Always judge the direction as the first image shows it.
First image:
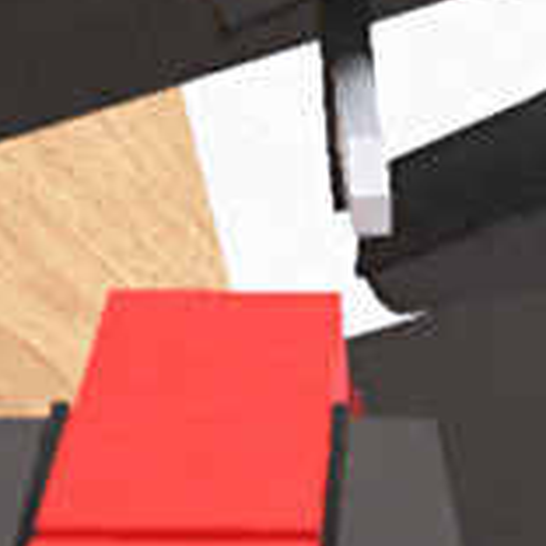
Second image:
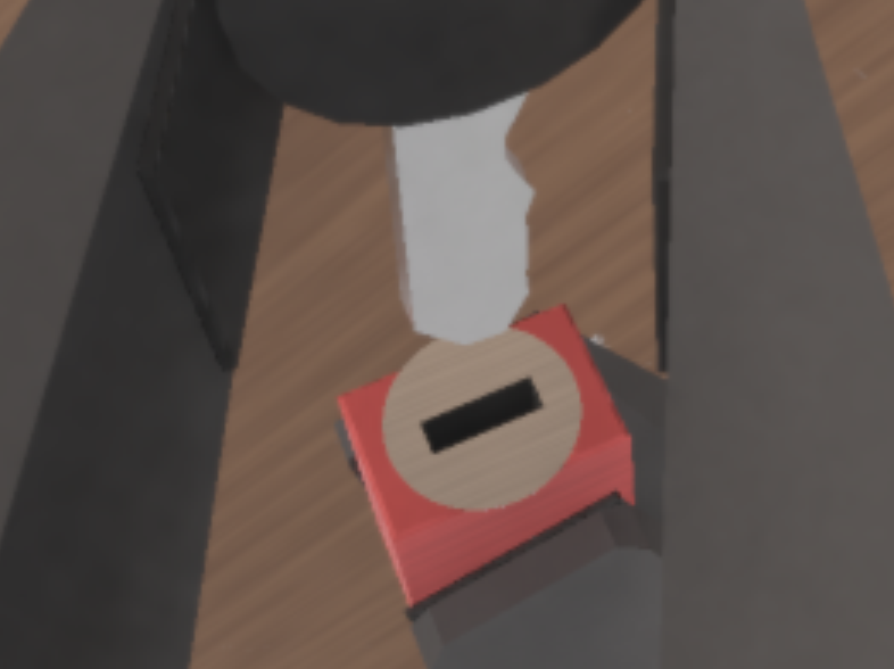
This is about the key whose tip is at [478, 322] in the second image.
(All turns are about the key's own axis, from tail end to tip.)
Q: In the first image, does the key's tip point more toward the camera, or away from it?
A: toward
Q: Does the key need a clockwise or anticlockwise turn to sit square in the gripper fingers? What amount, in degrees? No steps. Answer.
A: anticlockwise, 25 degrees
